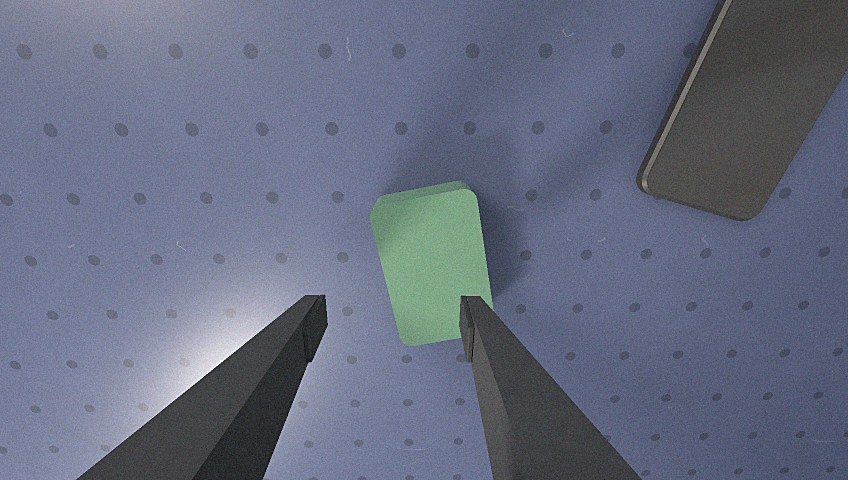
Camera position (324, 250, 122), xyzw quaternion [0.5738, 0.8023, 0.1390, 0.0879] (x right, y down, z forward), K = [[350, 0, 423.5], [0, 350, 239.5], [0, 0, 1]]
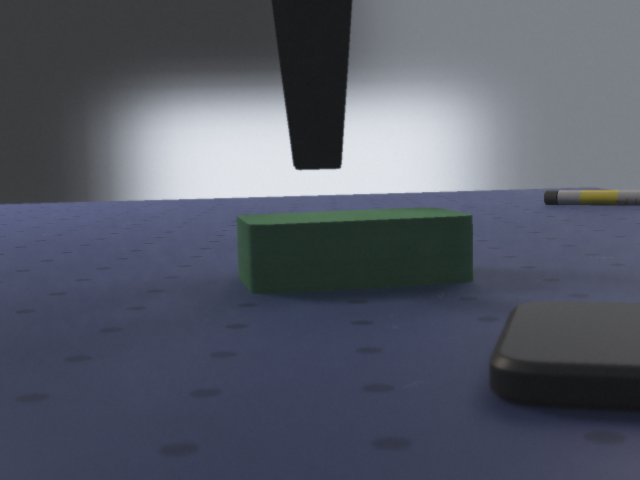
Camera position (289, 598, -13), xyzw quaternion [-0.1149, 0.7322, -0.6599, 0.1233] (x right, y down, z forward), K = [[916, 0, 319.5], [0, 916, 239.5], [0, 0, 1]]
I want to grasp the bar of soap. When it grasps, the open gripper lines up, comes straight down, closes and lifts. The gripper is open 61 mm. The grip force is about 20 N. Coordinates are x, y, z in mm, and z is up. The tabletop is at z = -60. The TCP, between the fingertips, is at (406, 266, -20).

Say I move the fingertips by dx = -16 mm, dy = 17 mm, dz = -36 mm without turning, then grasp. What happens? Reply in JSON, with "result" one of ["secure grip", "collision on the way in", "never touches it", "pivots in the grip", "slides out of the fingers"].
{"result": "secure grip"}

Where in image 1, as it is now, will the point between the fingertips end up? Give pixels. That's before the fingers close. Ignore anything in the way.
(435, 260)

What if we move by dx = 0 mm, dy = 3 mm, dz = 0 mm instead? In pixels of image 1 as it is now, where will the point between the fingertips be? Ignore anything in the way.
(399, 311)

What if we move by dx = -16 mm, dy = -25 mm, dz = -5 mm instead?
(351, 259)

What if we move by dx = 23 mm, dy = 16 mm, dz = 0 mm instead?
(410, 359)

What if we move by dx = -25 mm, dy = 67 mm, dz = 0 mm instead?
(548, 306)

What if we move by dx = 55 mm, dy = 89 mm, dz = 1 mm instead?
(520, 443)
